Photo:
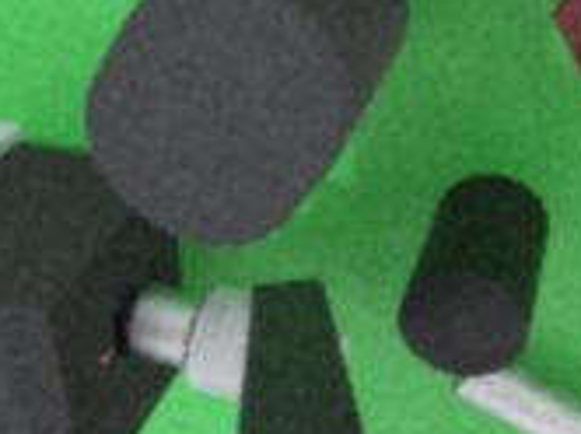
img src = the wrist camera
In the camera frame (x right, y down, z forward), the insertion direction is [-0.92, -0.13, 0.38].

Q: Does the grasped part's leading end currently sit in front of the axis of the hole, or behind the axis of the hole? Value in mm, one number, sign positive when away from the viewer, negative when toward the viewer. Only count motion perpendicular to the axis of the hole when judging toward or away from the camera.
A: +1.4
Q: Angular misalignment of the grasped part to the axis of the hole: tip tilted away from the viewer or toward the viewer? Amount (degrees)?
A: toward, 2.7°
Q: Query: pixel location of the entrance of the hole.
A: [130, 321]
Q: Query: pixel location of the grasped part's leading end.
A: [137, 315]
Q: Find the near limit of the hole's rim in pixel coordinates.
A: [114, 317]
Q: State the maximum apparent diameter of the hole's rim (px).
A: 77 px
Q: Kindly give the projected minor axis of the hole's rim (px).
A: 32 px
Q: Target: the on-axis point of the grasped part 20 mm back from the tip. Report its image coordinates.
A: [240, 346]
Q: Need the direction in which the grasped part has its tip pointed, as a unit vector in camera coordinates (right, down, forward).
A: [-0.92, -0.20, 0.35]
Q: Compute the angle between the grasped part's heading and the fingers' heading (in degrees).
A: 67.5°
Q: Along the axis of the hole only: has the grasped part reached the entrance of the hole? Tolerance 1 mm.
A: yes
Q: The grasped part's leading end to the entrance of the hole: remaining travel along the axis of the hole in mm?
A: 0.5 mm
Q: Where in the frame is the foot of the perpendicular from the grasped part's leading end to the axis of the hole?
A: [133, 321]
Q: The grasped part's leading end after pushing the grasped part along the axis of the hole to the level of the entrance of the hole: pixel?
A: [135, 315]
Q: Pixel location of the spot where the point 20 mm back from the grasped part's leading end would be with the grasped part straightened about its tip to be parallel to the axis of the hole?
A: [241, 339]
